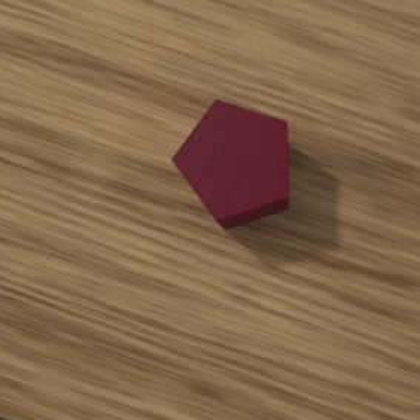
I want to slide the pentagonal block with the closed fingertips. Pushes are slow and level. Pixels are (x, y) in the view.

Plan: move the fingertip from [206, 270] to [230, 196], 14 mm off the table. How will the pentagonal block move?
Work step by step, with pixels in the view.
In the view, it goes mostly up.
The center of mass is at [239, 168].
The push's line passes through the center of mass.
Pushing up, through the center of mass, slides it with almost no turn.
Answer: It slides along with almost no turn.
